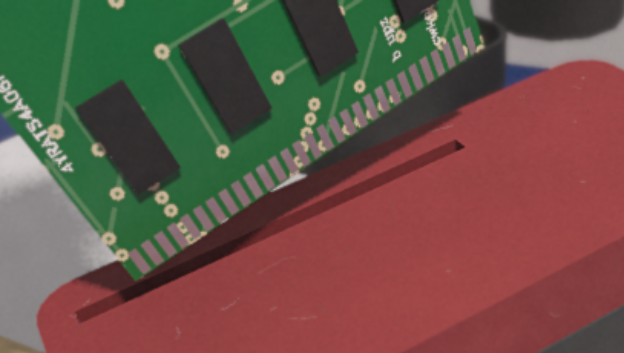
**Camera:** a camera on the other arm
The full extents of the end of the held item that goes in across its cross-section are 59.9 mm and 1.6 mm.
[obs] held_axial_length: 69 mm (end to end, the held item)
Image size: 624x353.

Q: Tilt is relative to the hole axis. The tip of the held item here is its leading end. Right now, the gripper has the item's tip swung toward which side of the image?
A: Right
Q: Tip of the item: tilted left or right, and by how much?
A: Right by 10°
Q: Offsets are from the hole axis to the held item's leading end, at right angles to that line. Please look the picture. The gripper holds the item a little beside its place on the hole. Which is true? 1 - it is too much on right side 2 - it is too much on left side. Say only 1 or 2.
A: 1
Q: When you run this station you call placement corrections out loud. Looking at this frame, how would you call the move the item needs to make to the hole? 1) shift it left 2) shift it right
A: 1
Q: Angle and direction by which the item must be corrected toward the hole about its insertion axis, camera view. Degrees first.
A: 4° clockwise
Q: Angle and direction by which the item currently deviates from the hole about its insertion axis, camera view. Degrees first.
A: 4° counterclockwise
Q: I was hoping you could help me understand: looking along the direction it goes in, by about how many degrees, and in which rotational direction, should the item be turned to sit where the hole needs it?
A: 4° clockwise
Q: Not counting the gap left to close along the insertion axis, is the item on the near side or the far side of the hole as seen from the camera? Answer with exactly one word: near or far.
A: far
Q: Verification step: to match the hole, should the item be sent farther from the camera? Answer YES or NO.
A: NO
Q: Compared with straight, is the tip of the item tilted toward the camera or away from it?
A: The tip is tilted 4° toward the camera.
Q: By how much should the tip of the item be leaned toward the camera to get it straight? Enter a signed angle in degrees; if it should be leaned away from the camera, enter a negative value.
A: -4°
